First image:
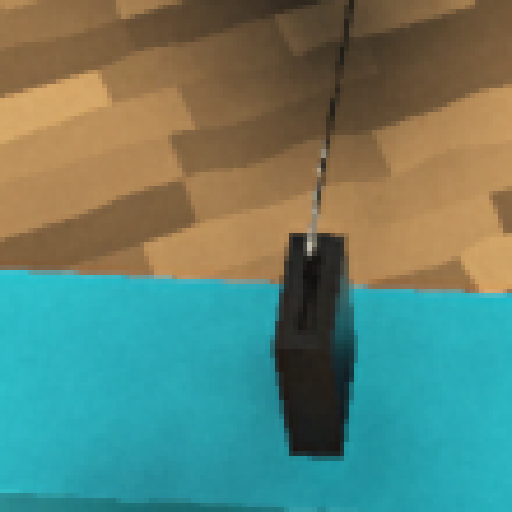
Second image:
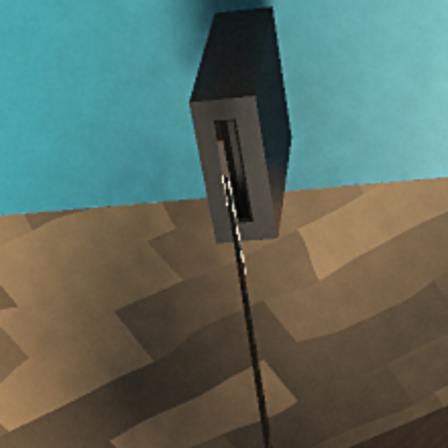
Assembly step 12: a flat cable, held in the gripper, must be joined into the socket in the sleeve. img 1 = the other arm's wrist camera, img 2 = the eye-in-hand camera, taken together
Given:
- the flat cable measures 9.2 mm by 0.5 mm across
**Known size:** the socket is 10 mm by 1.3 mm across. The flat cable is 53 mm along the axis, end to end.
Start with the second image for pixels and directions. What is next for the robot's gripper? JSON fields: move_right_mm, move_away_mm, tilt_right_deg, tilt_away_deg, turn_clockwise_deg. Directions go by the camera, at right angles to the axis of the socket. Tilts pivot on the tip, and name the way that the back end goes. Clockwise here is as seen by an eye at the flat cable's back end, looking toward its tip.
{"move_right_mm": 0.9, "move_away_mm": 2.6, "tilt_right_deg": -10, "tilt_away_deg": 4, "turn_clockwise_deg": 0}
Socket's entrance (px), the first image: (309, 289)
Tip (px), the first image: (309, 242)
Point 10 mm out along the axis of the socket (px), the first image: (301, 225)
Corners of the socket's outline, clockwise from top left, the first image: (309, 250), (321, 251), (310, 330), (298, 329)
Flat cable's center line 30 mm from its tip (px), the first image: (347, 20)
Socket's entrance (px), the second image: (234, 172)
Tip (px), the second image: (225, 168)
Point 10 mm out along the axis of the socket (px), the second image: (222, 231)
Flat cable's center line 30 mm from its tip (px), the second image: (257, 374)
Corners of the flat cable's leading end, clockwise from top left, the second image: (213, 120), (219, 119), (236, 213), (230, 214)
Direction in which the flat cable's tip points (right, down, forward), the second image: [-0.08, -0.56, 0.82]
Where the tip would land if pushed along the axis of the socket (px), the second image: (230, 145)
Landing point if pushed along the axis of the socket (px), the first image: (312, 268)
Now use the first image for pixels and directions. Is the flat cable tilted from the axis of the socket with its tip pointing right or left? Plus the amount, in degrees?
Left, 10°
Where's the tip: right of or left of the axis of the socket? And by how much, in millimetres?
Right, 0.6 mm
